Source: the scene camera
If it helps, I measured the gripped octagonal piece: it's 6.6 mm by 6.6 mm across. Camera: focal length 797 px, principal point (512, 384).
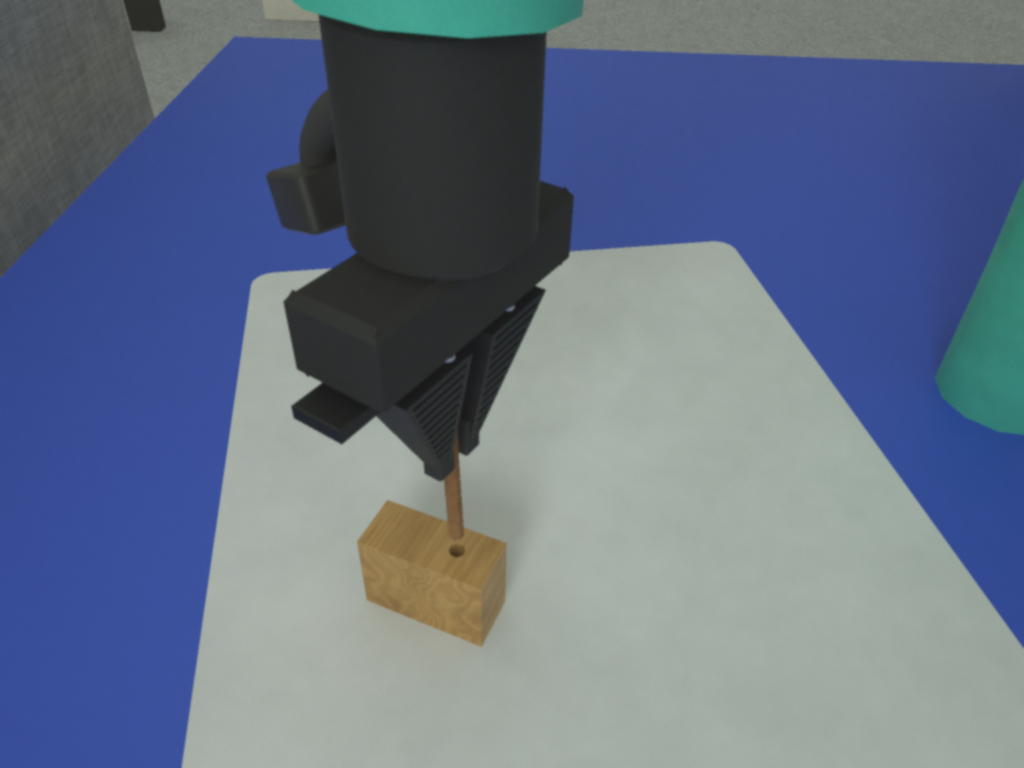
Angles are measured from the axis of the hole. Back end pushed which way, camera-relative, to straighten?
Away from the camera.
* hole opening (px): (457, 550)
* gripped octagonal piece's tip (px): (456, 534)
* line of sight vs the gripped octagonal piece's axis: 36°
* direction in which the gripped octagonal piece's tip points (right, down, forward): [0.00, 0.73, 0.69]
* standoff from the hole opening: 0.0117 m
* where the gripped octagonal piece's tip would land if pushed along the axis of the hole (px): (457, 550)
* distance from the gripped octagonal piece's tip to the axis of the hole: 0.0001 m
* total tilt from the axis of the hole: 3°
